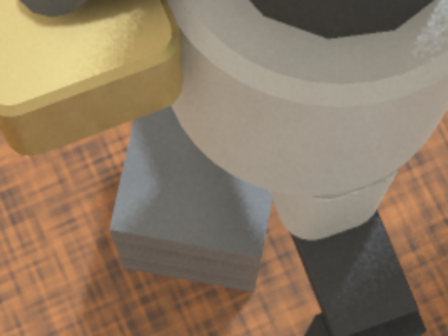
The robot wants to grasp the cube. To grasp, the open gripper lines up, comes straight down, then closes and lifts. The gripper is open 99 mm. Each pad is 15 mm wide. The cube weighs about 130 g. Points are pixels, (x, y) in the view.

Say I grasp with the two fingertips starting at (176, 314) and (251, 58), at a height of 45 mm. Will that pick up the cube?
Yes.
